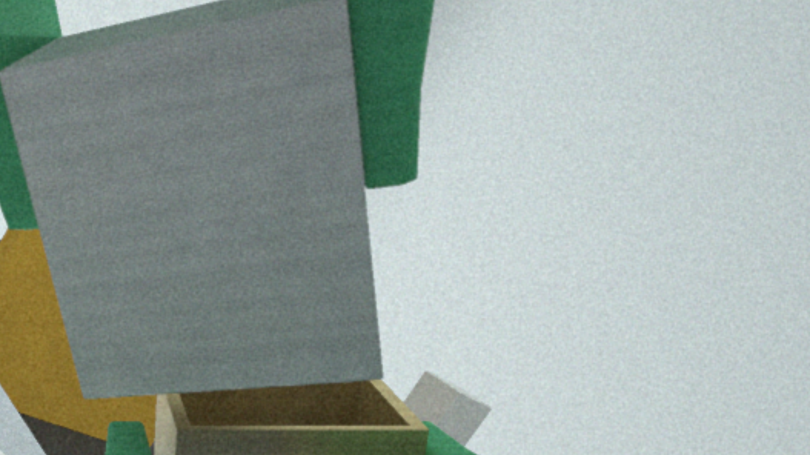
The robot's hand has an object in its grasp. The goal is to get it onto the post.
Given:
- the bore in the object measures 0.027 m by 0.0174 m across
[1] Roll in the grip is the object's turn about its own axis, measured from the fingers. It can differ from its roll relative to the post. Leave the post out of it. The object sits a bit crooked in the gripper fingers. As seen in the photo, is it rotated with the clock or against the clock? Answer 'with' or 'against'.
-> against
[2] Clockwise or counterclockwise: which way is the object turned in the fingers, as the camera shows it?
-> counterclockwise
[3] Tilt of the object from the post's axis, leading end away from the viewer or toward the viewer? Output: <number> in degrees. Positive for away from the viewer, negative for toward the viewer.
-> 8
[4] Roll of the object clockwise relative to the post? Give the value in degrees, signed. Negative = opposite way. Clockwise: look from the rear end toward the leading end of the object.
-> 17
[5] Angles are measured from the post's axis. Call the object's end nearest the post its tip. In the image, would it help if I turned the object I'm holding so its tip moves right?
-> No
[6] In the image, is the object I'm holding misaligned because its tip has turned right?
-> Yes
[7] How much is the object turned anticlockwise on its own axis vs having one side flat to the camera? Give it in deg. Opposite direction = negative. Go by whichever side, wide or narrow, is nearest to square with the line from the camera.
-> -10
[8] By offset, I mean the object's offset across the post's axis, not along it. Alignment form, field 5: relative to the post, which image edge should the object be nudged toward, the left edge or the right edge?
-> Right edge
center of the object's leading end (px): (234, 344)
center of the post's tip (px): (282, 397)
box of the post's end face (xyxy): [157, 369, 429, 429]
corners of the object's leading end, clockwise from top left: (123, 318), (374, 292), (384, 381), (84, 400)
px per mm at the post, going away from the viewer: 3.6
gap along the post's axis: 5.9 mm
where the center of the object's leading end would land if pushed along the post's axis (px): (230, 395)
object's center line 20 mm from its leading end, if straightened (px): (248, 158)
